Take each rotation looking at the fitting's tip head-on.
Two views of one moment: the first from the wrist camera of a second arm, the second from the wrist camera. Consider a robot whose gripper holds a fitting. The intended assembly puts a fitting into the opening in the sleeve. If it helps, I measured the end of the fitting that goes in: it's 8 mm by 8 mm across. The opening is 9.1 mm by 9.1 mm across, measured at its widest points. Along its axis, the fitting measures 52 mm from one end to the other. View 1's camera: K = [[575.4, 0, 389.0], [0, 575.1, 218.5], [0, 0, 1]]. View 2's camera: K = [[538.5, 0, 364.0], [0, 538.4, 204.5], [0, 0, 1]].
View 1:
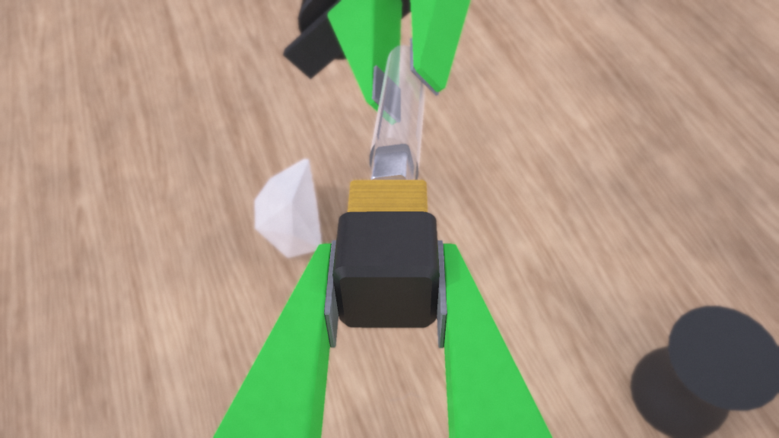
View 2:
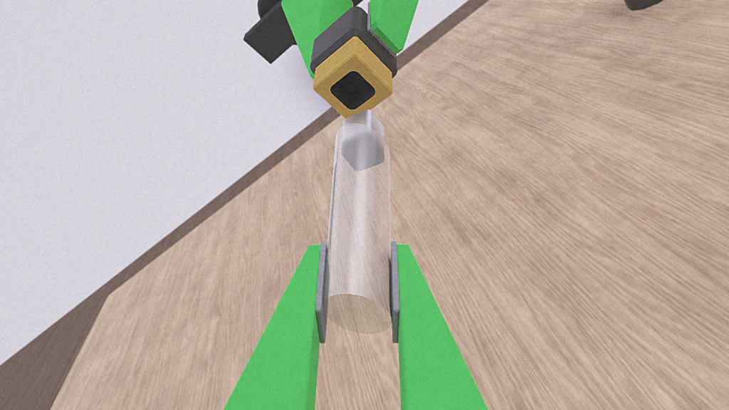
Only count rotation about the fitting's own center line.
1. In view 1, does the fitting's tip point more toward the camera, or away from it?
Toward
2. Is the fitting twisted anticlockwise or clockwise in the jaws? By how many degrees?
29° clockwise
